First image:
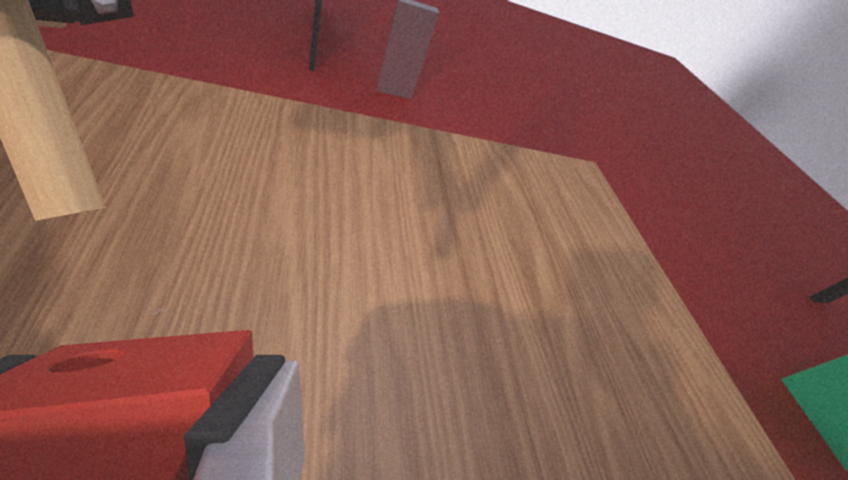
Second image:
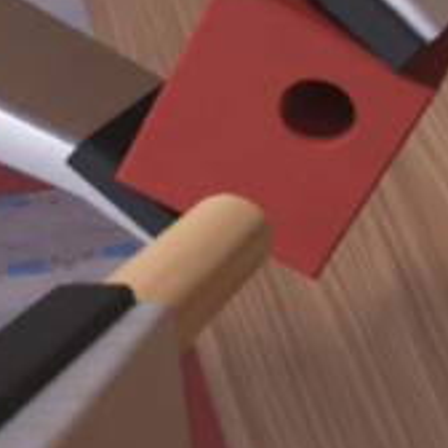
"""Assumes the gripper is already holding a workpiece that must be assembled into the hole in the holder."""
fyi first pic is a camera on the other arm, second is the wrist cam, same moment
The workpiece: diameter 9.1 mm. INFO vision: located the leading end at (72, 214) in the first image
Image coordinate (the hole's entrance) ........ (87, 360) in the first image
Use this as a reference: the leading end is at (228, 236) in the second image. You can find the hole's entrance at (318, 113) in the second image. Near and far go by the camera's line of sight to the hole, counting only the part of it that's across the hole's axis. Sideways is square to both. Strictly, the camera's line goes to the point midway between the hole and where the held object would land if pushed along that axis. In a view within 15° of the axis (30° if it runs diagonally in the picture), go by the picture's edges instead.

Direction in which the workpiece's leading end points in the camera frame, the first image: [0.18, 0.96, 0.22]
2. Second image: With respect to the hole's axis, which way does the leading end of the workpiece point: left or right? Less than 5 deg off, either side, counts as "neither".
Right
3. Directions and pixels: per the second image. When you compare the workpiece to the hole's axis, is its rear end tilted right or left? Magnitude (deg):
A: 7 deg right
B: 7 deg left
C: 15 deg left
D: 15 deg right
B
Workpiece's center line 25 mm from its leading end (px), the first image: (8, 54)
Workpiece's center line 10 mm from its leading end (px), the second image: (180, 282)
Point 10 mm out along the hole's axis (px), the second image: (287, 156)
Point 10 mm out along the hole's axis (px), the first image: (81, 303)
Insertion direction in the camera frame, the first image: [0.02, 1.00, 0.09]
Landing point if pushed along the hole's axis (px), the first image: (87, 360)
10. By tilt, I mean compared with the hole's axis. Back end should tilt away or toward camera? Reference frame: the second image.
away
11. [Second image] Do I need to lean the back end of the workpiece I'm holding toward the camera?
No.
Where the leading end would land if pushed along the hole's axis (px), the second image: (317, 113)
